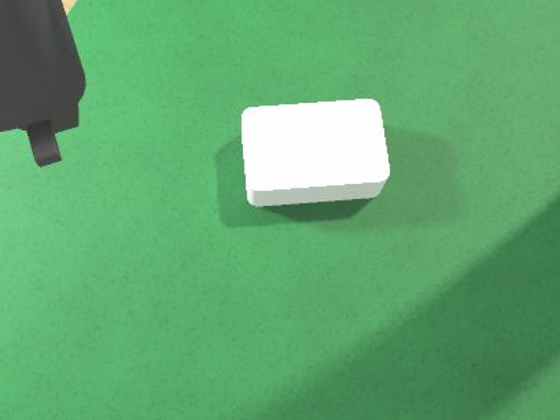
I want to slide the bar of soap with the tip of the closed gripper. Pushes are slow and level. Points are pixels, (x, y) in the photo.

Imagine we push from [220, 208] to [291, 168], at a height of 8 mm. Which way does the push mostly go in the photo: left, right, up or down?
right

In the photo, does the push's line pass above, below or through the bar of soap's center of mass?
Through it

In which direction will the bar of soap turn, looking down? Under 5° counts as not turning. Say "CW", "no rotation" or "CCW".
no rotation
